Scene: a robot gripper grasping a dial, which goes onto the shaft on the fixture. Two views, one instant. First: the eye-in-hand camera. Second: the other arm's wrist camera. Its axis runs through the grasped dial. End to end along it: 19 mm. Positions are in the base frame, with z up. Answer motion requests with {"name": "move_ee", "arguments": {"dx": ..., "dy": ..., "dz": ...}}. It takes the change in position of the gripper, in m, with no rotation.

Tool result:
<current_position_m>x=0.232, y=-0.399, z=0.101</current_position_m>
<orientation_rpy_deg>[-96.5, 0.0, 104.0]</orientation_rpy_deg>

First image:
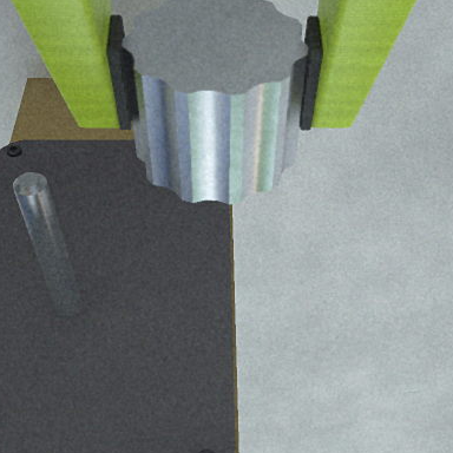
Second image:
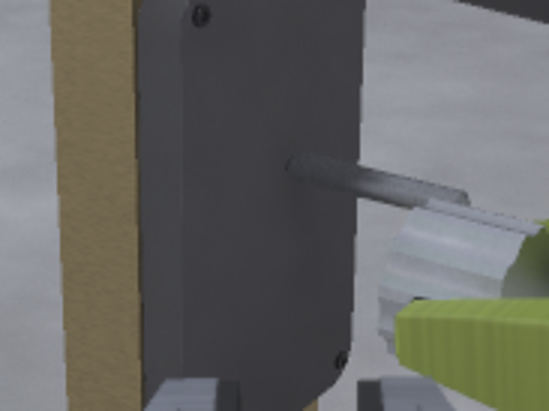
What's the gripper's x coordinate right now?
0.232
